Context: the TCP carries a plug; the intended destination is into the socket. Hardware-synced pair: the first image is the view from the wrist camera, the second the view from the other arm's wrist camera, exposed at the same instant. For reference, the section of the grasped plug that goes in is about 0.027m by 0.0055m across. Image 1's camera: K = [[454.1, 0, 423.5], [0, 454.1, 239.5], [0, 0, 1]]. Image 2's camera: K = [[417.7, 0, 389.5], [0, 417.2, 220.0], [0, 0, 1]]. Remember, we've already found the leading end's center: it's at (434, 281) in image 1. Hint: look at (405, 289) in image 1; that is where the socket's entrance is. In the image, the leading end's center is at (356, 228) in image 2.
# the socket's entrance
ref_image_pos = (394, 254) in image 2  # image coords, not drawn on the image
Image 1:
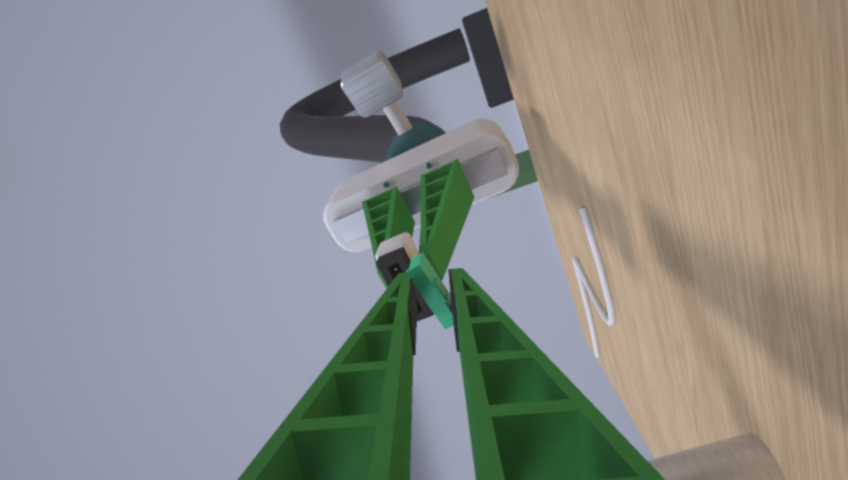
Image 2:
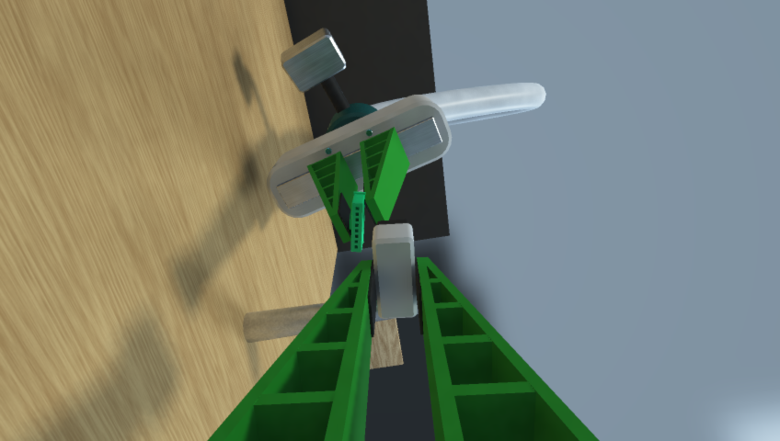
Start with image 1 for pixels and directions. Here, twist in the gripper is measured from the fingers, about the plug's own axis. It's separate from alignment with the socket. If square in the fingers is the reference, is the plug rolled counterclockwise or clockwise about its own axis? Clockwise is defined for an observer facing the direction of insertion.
counterclockwise

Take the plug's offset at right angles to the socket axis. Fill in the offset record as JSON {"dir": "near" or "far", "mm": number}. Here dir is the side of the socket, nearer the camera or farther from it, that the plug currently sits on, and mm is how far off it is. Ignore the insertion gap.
{"dir": "near", "mm": 16}

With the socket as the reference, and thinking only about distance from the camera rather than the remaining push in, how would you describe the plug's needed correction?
Further from the camera

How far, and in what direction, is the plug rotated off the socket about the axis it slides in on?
7 degrees counterclockwise

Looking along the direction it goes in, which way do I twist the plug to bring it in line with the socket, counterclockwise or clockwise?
Twist it 7° clockwise.
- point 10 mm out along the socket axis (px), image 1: (403, 300)
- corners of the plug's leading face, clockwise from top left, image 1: (411, 258), (422, 251), (456, 303), (445, 309)
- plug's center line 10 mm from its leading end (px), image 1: (433, 292)
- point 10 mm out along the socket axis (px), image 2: (394, 245)
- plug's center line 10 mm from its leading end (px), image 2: (358, 220)
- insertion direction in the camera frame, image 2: [0.00, 0.39, -0.92]
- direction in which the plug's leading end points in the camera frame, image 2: [-0.01, 0.38, -0.92]
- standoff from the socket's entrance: 18 mm
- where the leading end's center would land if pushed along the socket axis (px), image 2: (353, 244)
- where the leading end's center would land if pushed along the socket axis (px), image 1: (435, 263)
